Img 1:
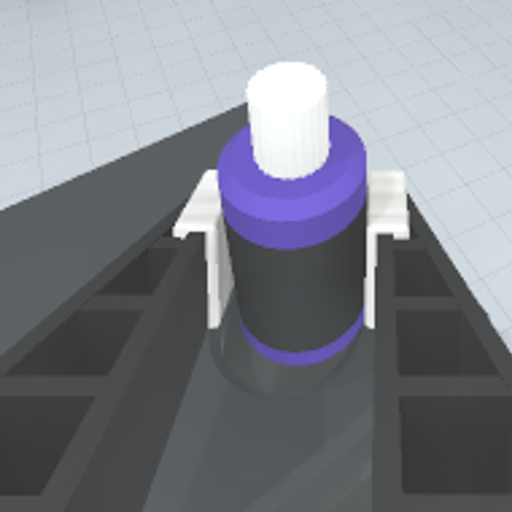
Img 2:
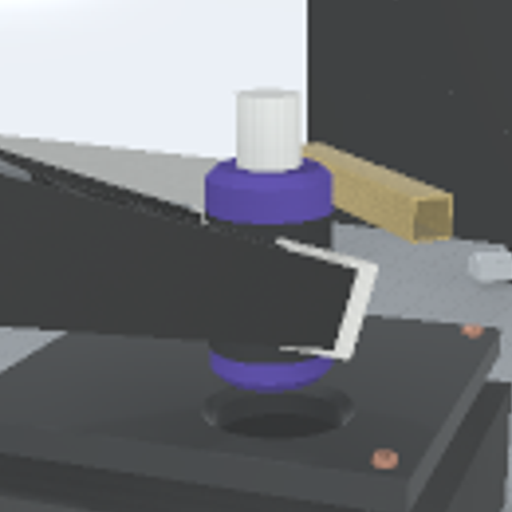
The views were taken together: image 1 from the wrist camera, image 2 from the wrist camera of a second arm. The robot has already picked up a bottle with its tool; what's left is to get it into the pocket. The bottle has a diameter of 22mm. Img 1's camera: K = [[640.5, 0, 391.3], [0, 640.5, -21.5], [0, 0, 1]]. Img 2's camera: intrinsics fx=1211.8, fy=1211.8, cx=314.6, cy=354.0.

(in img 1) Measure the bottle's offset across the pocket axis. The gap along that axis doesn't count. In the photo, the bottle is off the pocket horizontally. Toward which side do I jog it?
The left side

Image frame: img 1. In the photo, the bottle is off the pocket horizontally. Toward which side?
The right side

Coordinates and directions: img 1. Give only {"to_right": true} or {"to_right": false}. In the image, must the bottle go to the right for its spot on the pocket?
{"to_right": false}

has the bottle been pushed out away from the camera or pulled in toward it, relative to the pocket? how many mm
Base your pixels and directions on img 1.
pulled in toward the camera, 5 mm

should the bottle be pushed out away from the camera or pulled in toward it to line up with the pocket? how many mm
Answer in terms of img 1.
pushed out away from the camera, 5 mm

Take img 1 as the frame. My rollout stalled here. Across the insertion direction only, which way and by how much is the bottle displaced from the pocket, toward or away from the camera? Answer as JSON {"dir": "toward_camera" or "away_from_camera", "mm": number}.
{"dir": "toward_camera", "mm": 5}
